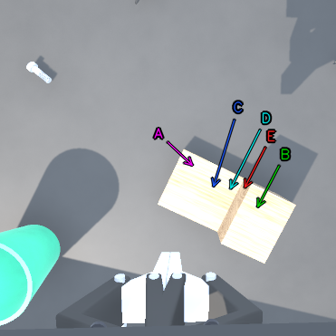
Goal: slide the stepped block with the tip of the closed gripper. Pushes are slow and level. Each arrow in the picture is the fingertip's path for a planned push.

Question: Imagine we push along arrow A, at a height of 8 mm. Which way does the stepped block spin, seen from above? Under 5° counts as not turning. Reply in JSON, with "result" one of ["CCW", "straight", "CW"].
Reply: {"result": "straight"}
